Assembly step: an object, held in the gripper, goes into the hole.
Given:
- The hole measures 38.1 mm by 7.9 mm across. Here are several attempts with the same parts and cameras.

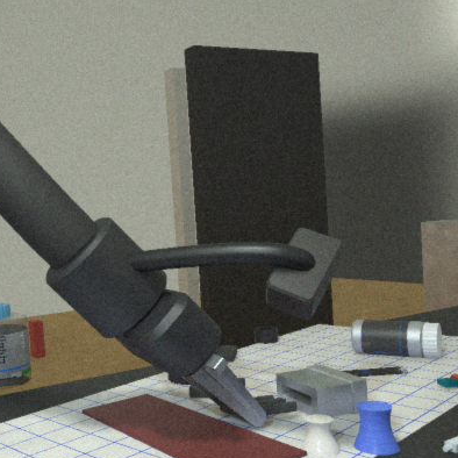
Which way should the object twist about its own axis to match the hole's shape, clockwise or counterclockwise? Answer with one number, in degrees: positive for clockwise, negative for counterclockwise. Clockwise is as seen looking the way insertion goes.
5

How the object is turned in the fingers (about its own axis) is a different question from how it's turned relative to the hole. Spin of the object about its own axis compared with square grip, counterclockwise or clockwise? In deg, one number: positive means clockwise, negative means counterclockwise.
-5
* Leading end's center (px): (283, 402)

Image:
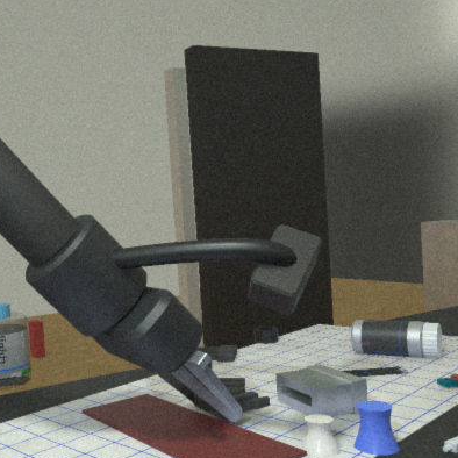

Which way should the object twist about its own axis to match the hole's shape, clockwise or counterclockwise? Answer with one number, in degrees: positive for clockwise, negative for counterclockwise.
0

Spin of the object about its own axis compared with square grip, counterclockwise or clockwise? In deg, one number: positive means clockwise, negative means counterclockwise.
0
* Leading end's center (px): (255, 396)
